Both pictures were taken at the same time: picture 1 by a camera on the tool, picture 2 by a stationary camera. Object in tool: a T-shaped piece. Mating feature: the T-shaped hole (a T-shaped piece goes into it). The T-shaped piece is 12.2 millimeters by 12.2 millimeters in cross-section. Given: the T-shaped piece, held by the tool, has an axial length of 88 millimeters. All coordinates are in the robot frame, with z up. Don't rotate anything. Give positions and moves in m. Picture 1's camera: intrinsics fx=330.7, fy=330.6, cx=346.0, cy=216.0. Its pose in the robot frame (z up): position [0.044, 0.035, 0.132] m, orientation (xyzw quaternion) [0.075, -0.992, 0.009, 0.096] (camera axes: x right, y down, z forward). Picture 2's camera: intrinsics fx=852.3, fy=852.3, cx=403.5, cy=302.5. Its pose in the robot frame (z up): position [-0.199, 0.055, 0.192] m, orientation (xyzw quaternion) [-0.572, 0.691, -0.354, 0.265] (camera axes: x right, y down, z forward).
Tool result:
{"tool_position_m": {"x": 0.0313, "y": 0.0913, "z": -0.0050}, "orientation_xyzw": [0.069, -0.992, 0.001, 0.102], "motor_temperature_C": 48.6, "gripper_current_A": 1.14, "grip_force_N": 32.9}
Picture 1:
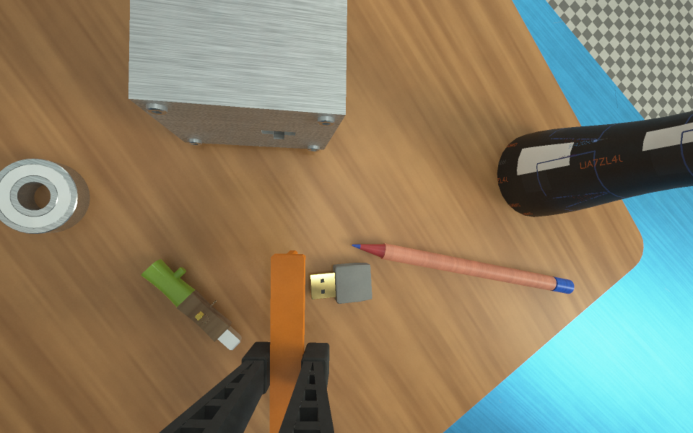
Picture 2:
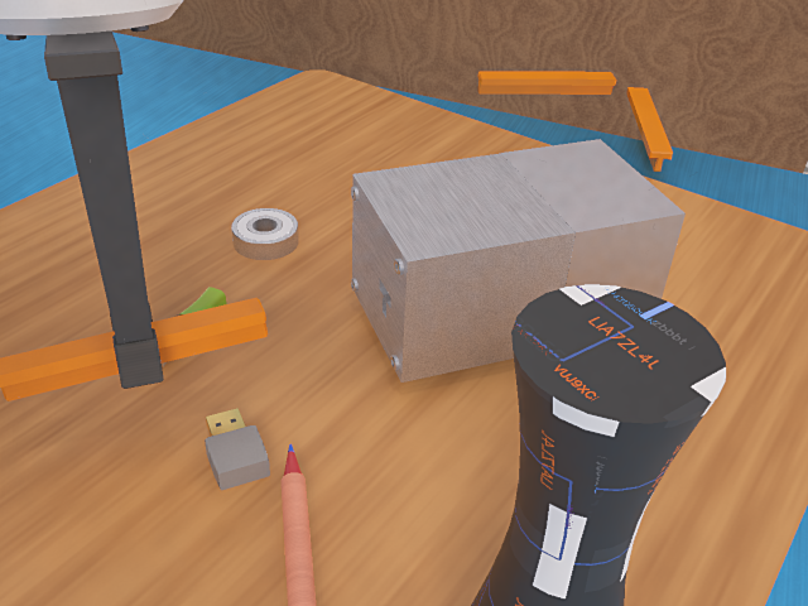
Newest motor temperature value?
48.6 C
